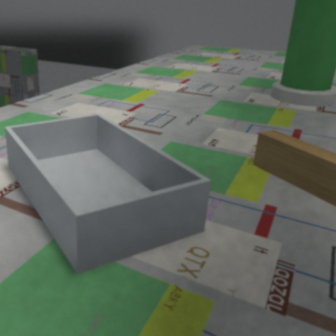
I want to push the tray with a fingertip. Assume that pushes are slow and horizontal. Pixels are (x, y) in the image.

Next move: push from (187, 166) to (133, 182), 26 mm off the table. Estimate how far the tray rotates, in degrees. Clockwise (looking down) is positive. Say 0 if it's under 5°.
22
